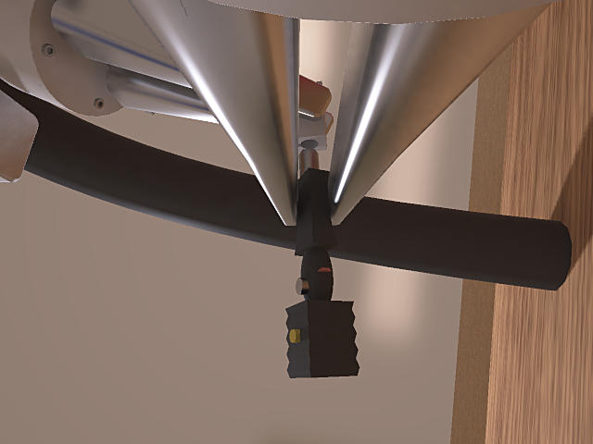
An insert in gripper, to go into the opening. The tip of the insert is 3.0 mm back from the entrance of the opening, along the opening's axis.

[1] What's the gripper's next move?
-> Turn the insert 30 deg counterclockwise, as seen from its rear end. Then slide it straight in.
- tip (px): [309, 151]
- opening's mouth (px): [309, 144]
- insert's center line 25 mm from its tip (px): [313, 214]
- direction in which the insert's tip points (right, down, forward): [-0.04, -0.93, 0.35]
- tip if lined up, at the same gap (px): [309, 151]
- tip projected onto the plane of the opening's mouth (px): [309, 144]
